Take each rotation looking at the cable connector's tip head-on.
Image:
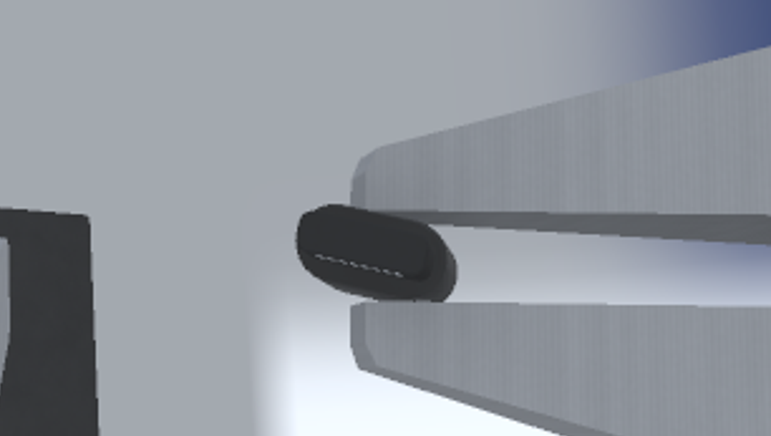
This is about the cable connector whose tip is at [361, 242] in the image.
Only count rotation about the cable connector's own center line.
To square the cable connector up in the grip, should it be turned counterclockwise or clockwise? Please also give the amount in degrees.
12.5° counterclockwise
